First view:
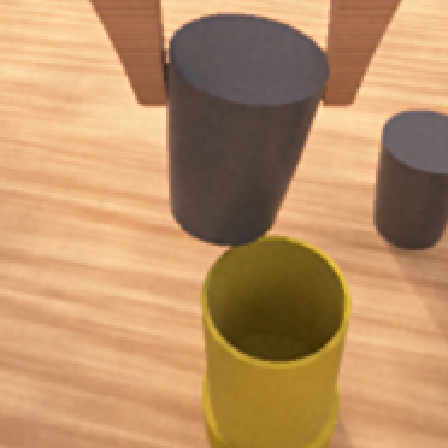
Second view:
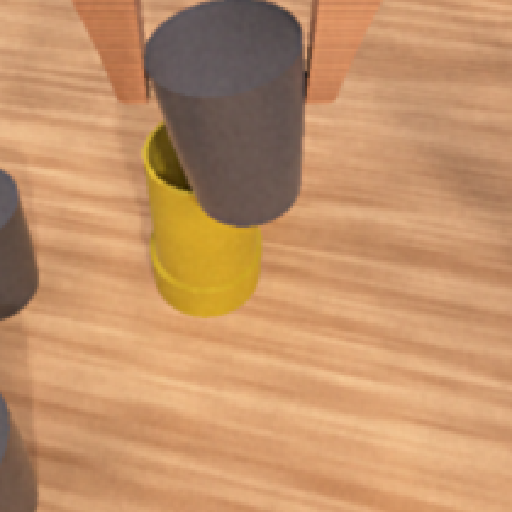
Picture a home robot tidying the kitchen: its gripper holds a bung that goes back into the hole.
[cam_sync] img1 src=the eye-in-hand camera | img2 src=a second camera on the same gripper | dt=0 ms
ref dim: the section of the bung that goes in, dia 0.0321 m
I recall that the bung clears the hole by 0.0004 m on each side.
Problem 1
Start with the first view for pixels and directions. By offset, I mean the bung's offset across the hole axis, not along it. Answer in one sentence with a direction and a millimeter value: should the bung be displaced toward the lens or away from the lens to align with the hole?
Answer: It should be displaced 20.6 mm toward the lens.

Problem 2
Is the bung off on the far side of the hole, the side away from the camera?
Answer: Yes

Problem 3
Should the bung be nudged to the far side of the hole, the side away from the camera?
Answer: No

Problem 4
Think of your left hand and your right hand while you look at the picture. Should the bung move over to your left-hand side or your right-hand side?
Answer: It should move over to the right-hand side.

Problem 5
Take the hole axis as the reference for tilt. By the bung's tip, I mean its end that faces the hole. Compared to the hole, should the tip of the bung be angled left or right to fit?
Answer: Right.

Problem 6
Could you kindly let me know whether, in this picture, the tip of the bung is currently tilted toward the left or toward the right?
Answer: The tip is tilted toward the left.
